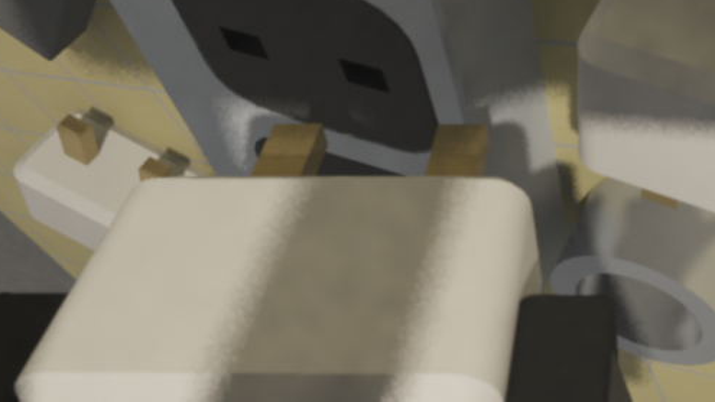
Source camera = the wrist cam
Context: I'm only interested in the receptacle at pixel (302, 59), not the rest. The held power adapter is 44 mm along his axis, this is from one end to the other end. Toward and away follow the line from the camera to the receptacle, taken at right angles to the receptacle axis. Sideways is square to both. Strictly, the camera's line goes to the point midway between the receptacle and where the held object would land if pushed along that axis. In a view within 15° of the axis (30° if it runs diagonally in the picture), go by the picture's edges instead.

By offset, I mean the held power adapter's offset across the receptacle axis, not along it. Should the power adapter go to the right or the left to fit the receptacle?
It should go to the left.
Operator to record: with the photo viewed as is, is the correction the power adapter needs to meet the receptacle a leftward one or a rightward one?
Leftward
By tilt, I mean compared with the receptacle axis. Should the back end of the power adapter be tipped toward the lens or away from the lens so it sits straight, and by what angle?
Away from the lens, 16°
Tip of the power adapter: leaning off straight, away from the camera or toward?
Away
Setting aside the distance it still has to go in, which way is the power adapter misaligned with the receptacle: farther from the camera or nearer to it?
Nearer
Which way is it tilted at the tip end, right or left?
left
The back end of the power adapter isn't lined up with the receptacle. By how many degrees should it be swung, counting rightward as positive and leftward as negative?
-12°
